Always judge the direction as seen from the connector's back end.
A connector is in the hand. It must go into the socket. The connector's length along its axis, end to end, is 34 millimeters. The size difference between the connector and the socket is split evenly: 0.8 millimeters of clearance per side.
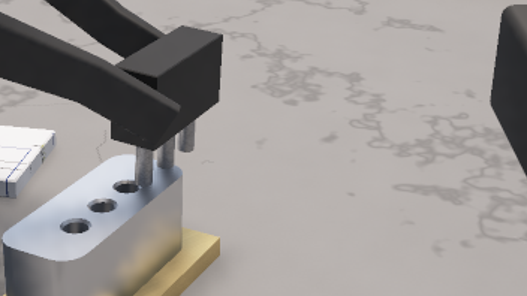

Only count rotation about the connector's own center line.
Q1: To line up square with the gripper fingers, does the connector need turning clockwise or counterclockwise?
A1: counterclockwise
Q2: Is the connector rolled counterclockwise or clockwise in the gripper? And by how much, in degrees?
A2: 25 degrees clockwise
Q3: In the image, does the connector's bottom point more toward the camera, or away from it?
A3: away
